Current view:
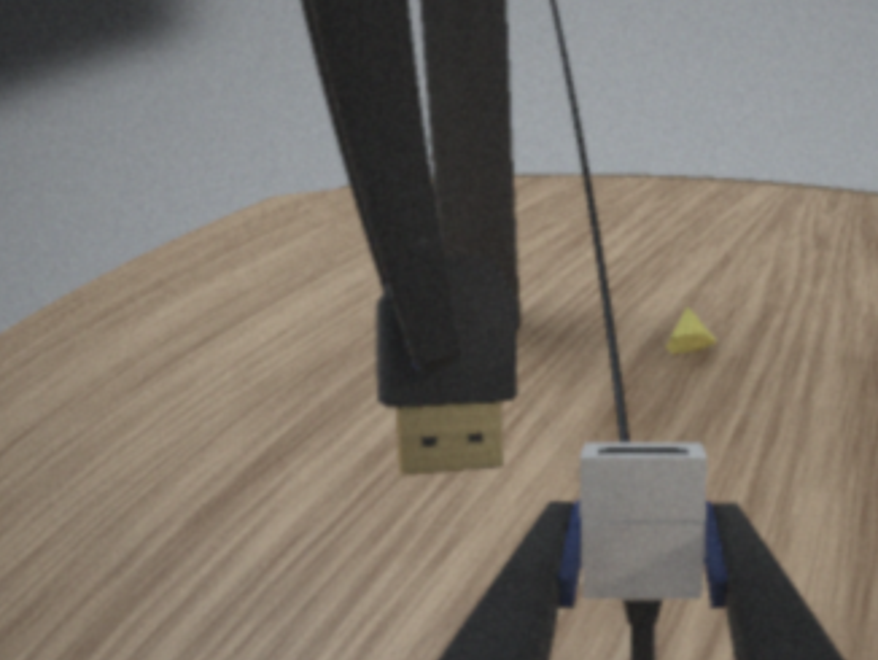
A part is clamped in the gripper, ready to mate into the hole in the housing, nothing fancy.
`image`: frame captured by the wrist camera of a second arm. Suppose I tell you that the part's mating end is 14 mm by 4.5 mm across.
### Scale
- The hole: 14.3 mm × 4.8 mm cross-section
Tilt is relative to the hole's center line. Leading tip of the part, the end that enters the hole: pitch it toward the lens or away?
Away

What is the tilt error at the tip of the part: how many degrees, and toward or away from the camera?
4° toward the camera

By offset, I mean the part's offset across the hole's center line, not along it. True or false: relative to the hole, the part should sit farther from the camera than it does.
True

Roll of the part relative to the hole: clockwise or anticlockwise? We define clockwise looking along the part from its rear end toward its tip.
anticlockwise

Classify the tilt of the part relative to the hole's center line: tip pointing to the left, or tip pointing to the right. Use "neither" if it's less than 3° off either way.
neither
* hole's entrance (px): (643, 450)
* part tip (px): (449, 469)
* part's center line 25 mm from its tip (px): (445, 282)
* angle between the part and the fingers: 15°
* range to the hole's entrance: 10.6 cm
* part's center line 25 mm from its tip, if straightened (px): (441, 281)
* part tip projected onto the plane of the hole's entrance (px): (450, 480)
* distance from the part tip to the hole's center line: 31.9 mm
